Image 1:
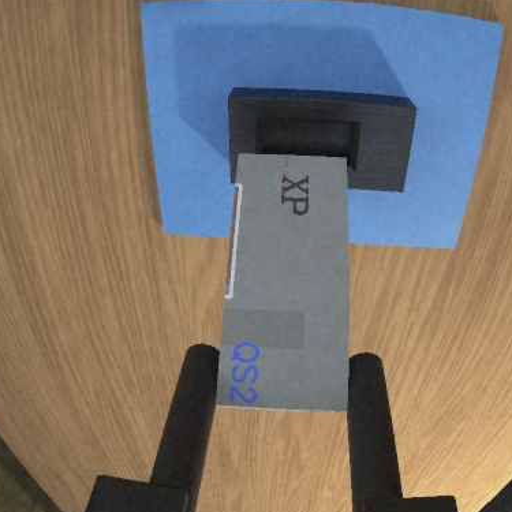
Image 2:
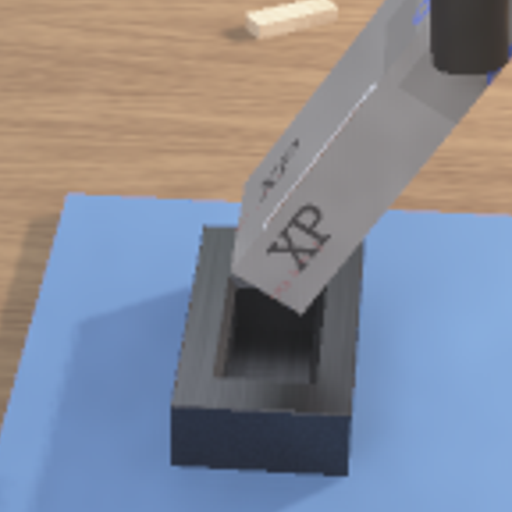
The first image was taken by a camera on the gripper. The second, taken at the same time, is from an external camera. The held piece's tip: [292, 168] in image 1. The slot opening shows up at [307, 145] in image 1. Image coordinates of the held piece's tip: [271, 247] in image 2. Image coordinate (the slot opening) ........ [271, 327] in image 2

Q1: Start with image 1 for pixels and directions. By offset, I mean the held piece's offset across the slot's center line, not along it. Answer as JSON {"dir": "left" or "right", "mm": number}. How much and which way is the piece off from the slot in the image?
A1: {"dir": "left", "mm": 6.0}
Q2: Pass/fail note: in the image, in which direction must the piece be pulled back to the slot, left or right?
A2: Right
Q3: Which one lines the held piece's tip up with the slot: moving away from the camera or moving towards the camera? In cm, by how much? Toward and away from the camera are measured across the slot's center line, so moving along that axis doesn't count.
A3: 0.03 cm away
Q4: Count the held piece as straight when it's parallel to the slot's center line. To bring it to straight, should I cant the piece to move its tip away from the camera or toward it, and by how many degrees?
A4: Tip away from the camera, 32°
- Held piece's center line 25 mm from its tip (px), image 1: [289, 229]
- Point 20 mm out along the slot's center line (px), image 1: [307, 164]
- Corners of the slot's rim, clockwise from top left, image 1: [260, 121], [355, 126], [351, 168], [260, 164]
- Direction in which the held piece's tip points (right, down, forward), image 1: [0.06, -0.93, 0.36]
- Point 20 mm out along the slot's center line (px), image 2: [273, 253]
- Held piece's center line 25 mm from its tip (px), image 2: [335, 167]
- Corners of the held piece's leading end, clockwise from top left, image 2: [244, 184], [310, 225], [301, 314], [230, 271]
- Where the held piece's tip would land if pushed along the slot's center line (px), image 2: [269, 341]
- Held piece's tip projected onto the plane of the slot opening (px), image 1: [293, 144]
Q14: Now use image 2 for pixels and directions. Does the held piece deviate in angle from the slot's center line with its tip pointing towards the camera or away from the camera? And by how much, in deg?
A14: 1 degree away
